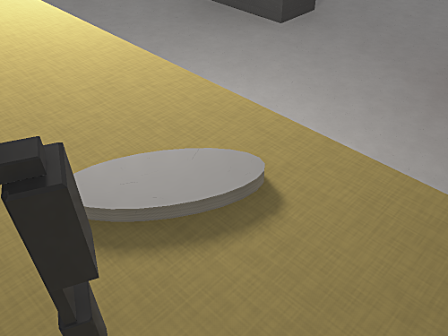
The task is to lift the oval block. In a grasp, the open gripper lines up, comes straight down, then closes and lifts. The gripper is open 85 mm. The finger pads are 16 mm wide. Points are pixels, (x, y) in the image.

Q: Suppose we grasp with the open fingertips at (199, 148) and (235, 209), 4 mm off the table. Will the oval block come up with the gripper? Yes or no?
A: Yes
